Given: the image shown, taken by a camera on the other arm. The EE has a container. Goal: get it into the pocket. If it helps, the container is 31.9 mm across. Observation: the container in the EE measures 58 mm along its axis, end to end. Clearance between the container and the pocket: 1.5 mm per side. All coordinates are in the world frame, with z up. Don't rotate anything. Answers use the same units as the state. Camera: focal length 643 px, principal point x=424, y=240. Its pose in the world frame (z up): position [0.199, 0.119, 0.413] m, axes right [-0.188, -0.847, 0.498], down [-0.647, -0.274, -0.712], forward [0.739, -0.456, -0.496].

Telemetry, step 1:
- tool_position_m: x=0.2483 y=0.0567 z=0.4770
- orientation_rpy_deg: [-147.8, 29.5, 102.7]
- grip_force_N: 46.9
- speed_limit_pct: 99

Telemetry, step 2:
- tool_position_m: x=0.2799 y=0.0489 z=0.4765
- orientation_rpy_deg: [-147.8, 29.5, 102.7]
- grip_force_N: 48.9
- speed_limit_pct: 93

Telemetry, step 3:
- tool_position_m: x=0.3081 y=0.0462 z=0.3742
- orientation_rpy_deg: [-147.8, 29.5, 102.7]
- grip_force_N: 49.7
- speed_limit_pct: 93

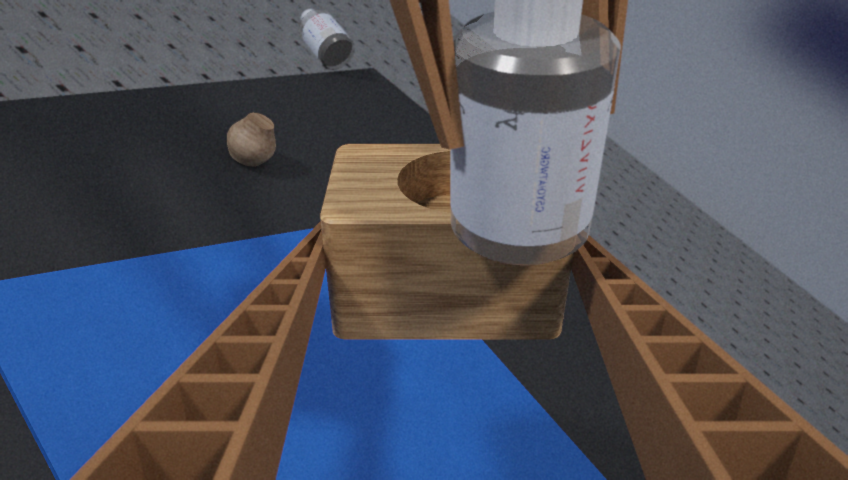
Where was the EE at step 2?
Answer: x=0.2799 y=0.0489 z=0.4765
